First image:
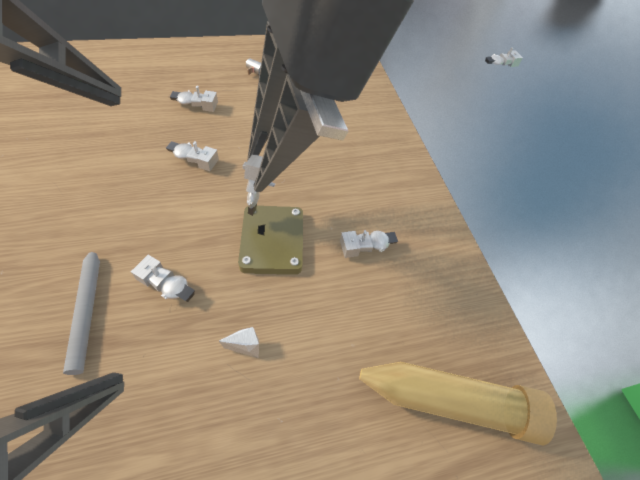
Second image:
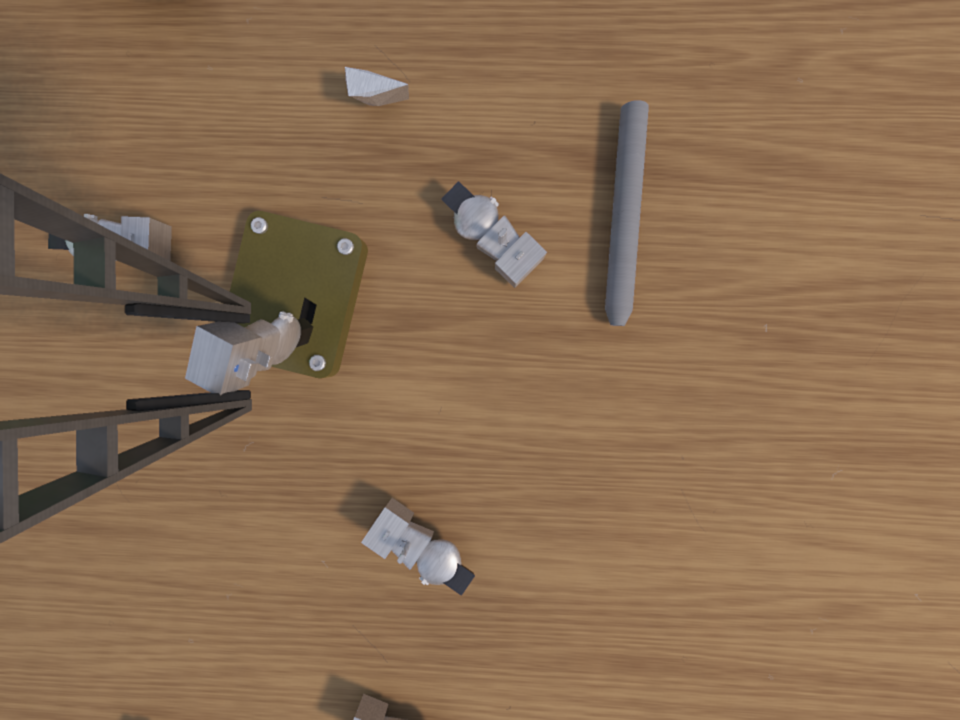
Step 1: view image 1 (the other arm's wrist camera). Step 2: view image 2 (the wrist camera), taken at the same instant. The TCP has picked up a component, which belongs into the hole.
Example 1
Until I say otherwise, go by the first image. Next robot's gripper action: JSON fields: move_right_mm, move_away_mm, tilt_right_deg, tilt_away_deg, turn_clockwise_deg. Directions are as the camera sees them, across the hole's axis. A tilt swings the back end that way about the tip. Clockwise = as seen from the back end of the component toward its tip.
{"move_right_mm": 5.3, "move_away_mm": -7.3, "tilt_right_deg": -10, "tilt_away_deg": -15, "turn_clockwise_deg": -12}
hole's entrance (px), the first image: [261, 229]
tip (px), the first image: [251, 212]
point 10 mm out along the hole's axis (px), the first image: [260, 221]
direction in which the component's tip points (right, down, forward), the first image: [-0.20, 0.75, 0.63]
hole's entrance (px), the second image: [307, 312]
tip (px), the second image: [306, 332]
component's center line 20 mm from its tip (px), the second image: [264, 345]
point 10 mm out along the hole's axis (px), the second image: [294, 309]
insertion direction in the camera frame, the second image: [0.03, -0.01, 1.00]
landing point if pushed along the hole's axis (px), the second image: [320, 334]
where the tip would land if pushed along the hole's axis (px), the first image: [252, 222]

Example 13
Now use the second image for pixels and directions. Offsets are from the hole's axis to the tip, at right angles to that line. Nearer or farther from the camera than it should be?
nearer

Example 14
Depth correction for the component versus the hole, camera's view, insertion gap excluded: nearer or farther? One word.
farther
